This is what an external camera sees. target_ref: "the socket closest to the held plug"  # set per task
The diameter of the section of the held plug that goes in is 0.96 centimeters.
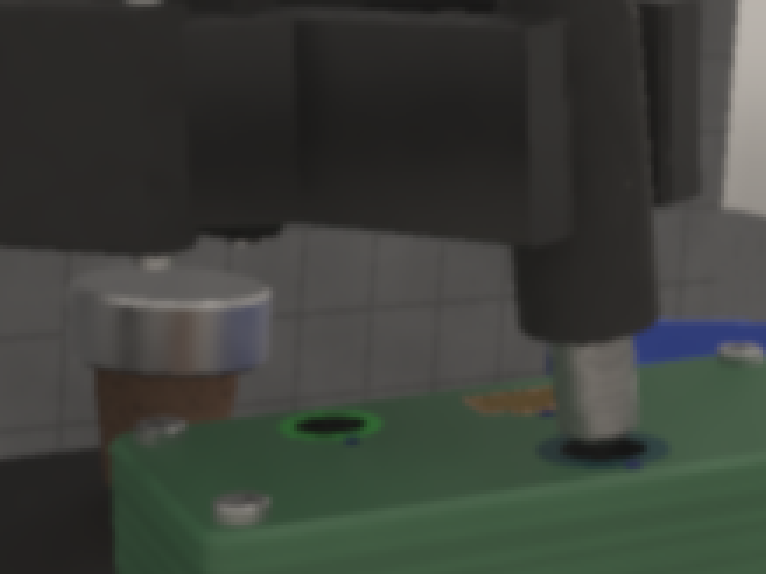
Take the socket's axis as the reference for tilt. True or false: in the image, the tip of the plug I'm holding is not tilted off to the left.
True
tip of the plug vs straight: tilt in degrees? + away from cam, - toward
+7°
